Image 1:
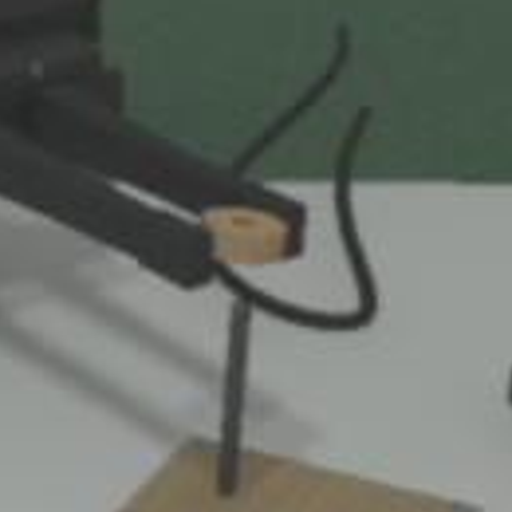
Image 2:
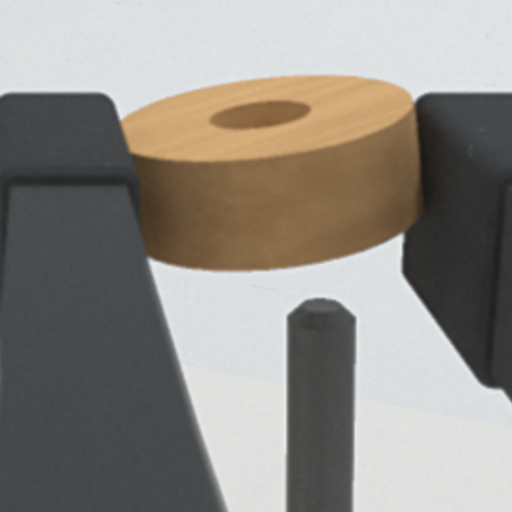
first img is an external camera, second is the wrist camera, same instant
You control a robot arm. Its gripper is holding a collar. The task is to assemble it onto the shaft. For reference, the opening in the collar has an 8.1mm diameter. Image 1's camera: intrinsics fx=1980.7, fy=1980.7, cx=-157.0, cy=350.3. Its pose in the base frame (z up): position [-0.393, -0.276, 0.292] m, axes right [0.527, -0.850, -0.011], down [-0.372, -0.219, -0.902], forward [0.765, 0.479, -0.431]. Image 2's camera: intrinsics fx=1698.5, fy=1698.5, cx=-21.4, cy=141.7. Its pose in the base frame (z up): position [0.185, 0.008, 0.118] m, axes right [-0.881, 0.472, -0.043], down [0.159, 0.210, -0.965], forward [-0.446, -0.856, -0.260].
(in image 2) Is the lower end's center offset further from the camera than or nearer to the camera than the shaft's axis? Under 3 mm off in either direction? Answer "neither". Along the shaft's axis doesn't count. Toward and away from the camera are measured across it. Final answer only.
nearer
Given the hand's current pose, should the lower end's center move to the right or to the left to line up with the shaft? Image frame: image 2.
right
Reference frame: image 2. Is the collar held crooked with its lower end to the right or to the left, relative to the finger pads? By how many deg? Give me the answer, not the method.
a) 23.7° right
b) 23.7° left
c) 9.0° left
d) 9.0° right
d
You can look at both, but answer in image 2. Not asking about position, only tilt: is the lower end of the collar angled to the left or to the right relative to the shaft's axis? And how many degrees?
right, 6.5°
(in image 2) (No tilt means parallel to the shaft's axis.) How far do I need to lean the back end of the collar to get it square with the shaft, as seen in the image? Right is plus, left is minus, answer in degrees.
6.5°
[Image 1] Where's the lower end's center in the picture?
(239, 251)
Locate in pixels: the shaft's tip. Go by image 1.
(241, 302)
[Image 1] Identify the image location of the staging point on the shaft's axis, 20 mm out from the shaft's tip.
(247, 236)
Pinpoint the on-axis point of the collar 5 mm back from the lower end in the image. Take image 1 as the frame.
(242, 234)
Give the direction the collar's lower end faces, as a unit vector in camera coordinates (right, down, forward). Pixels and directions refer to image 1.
[-0.09, 0.92, 0.38]
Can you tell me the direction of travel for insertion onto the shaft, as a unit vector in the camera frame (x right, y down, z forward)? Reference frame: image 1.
[0.01, 0.90, 0.43]
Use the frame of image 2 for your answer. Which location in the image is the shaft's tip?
(321, 305)
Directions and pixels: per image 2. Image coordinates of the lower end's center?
(272, 220)
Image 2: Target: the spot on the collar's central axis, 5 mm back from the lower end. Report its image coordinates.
(265, 160)
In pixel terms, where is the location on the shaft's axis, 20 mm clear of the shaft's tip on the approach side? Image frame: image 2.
(323, 81)
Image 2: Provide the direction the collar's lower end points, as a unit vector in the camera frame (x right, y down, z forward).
[0.16, 0.95, 0.26]
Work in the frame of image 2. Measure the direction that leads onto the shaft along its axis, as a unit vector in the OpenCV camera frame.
[0.04, 0.96, 0.26]
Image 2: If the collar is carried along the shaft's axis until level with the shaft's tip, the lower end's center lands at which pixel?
(272, 347)
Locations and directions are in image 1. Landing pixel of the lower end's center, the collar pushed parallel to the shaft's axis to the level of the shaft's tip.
(236, 286)
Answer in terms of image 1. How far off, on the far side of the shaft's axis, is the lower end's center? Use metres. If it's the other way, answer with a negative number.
0.011
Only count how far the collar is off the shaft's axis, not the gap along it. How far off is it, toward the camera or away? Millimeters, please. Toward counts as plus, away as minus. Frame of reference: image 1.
-11 mm
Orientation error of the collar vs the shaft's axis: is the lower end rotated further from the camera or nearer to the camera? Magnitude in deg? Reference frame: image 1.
nearer, 4.4°
